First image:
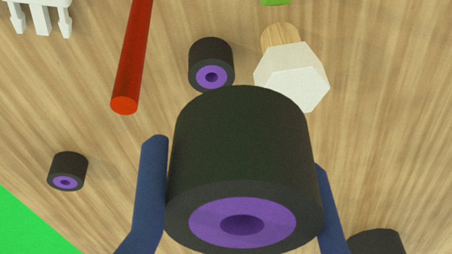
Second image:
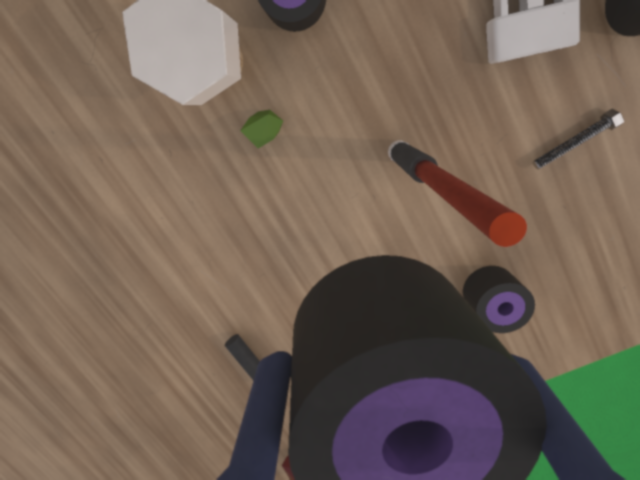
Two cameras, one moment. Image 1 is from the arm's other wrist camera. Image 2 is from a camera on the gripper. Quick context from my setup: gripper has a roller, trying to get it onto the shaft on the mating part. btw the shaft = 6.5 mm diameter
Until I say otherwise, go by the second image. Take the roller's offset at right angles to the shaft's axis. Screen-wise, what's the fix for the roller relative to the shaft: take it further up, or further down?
Take it further up on the screen.
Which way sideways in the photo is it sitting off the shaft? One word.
left
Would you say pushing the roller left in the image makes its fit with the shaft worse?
Yes
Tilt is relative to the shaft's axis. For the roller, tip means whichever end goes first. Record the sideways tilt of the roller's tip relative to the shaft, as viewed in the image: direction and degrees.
Left, 5°
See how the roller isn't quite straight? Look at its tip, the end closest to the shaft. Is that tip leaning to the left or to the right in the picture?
Left
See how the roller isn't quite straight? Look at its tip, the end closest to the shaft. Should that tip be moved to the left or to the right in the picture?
Right
